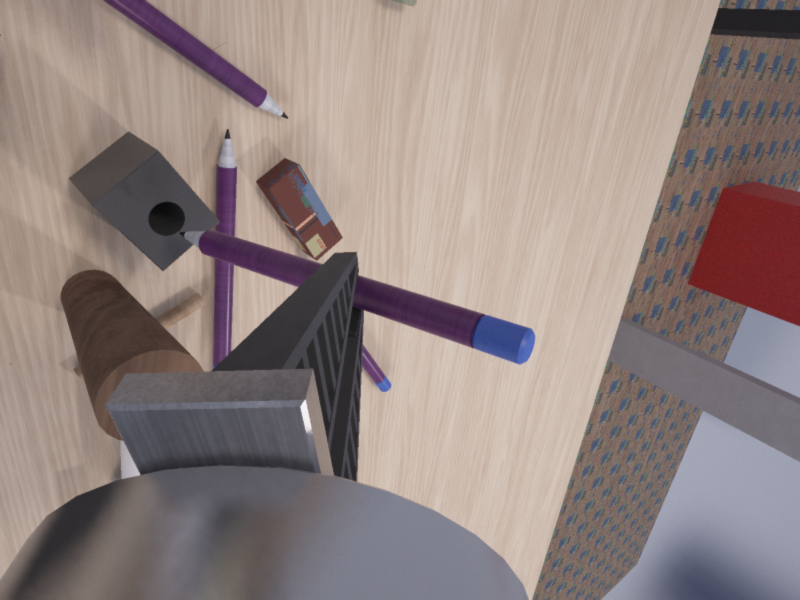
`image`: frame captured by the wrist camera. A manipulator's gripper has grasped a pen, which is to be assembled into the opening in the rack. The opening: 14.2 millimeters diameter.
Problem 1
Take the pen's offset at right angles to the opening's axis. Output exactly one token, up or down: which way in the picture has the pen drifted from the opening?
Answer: down
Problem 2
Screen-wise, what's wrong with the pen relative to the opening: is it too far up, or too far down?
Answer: It's too far down on the screen.
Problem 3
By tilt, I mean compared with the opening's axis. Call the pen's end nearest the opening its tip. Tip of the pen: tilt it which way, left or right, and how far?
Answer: 17° to the right
